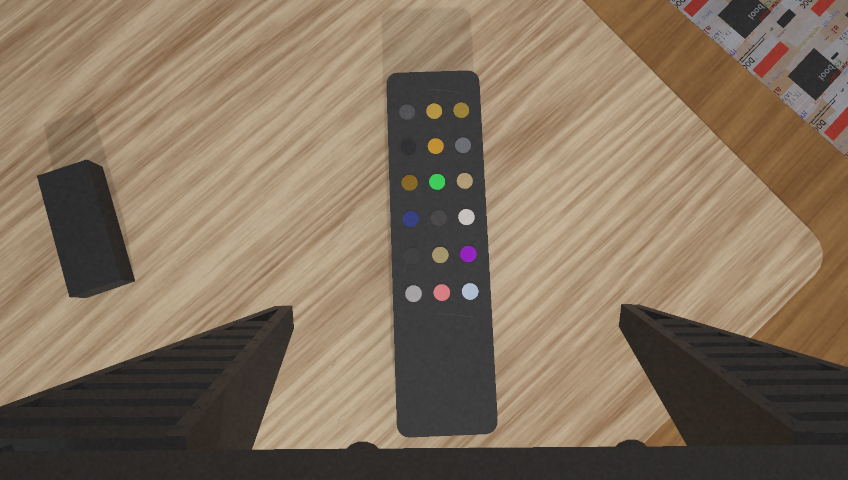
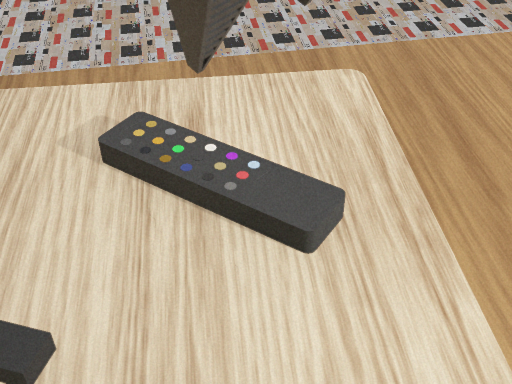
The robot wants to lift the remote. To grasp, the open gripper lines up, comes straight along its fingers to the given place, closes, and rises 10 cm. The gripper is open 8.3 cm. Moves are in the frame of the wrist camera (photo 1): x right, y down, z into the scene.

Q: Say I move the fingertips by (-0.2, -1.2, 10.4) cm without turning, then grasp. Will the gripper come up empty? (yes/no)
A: no

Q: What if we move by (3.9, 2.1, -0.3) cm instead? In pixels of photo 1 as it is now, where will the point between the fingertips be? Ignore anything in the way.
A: (616, 401)

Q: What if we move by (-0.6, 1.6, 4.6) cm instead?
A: (431, 344)

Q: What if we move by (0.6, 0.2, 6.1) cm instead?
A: (462, 297)

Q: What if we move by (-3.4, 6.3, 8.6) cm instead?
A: (362, 439)
